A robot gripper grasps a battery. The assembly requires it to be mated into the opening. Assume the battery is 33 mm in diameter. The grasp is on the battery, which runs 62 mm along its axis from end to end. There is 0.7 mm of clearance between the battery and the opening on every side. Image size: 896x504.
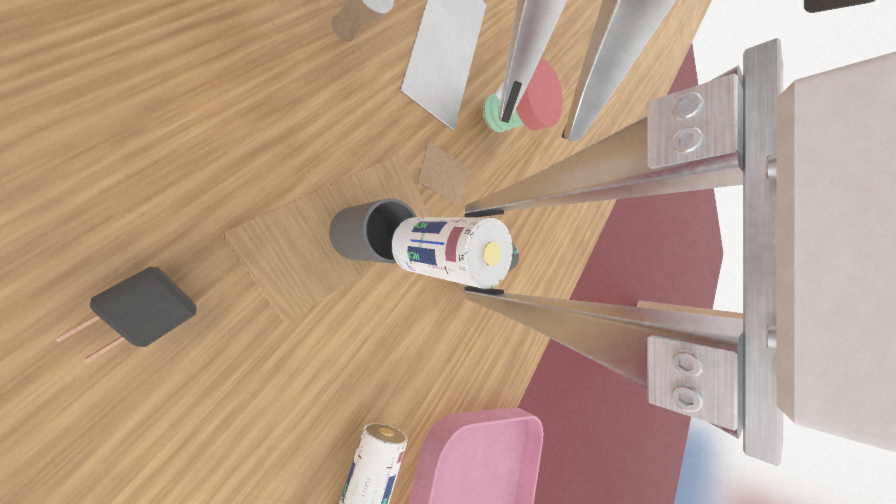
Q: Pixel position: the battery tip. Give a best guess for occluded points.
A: (415, 244)

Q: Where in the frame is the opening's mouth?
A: (393, 230)

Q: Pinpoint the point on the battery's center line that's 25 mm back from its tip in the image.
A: (441, 247)

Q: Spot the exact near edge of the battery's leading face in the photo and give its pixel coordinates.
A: (391, 245)

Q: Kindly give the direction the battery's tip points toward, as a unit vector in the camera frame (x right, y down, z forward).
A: [-0.65, -0.09, 0.75]

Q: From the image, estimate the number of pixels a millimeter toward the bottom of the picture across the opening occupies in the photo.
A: 1.7

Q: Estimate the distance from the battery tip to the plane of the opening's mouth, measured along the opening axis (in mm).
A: 3.5

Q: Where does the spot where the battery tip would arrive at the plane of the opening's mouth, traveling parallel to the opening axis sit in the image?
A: (412, 244)

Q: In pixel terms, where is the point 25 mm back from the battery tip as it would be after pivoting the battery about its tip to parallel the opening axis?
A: (441, 244)

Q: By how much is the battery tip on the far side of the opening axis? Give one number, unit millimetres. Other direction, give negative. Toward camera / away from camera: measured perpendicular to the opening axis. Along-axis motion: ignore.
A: 12.7

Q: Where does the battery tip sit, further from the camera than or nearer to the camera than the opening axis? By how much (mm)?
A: 12.7 mm further

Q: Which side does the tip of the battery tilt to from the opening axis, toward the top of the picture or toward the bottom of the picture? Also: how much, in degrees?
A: 4.0° up

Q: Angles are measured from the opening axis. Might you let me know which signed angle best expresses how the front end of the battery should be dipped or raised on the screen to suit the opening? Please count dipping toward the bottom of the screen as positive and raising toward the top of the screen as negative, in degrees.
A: +4.0°
